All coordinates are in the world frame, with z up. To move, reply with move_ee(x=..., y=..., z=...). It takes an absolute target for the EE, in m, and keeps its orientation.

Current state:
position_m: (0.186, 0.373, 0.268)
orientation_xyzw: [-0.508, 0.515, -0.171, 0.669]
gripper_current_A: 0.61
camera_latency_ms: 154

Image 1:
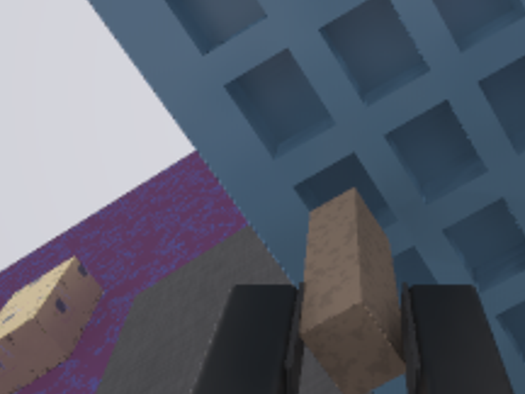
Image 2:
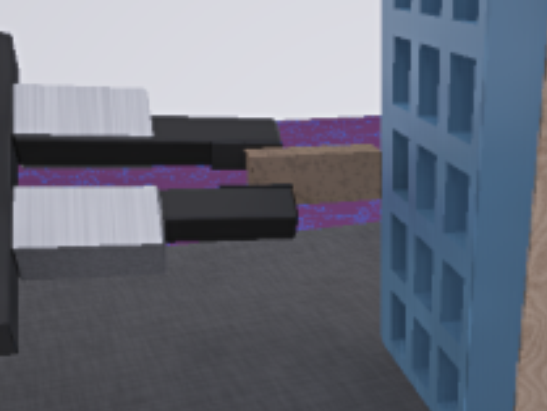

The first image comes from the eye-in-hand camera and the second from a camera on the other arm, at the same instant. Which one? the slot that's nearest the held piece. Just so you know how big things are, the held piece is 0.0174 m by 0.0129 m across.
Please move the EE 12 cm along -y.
move_ee(x=0.186, y=0.253, z=0.268)
